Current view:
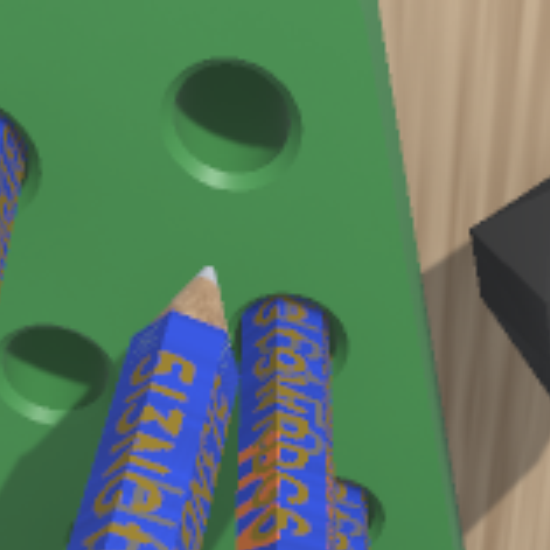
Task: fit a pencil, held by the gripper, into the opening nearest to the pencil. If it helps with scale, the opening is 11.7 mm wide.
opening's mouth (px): (231, 126)
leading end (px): (209, 270)
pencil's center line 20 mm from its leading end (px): (176, 393)
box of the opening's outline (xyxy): [172, 69, 289, 179]
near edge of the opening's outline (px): (234, 70)
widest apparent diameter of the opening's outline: 120 px
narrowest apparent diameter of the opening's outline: 106 px
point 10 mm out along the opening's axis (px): (229, 179)
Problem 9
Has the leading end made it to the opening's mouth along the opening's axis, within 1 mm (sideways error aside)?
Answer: no
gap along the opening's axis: 9.1 mm
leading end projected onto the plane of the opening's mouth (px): (211, 220)
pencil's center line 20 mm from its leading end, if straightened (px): (202, 393)
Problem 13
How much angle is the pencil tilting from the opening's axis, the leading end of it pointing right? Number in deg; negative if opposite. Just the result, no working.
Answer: +7
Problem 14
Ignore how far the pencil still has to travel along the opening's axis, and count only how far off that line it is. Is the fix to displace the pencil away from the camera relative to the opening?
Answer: No
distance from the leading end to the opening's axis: 10.9 mm
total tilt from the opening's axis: 7°
